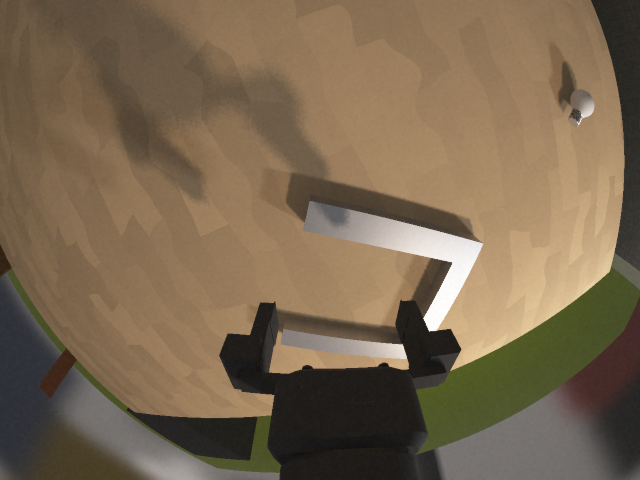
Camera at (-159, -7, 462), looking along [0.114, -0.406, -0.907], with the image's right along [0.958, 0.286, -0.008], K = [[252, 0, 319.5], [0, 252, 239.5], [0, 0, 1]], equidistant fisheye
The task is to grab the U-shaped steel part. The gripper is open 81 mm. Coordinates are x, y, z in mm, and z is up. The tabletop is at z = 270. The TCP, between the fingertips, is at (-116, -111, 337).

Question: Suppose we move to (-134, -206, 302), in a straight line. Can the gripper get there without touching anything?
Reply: Yes

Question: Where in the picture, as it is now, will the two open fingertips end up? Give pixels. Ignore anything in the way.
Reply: (248, 351) and (328, 354)

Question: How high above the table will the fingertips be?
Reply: 32 mm
